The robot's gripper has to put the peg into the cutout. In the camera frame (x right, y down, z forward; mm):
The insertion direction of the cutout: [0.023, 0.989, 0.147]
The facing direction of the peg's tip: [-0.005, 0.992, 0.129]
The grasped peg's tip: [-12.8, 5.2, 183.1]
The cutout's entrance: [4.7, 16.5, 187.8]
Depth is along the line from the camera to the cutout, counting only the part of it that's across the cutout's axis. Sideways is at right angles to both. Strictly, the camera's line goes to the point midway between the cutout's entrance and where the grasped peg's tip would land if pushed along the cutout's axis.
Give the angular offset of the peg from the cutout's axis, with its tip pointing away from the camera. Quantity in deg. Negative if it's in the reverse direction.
-1.0

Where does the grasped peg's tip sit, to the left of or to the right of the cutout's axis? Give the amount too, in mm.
17.3 mm left

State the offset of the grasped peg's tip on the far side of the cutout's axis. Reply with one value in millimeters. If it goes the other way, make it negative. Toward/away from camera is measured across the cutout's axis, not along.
-2.5

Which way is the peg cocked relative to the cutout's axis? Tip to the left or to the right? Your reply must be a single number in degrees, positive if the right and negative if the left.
-1.6
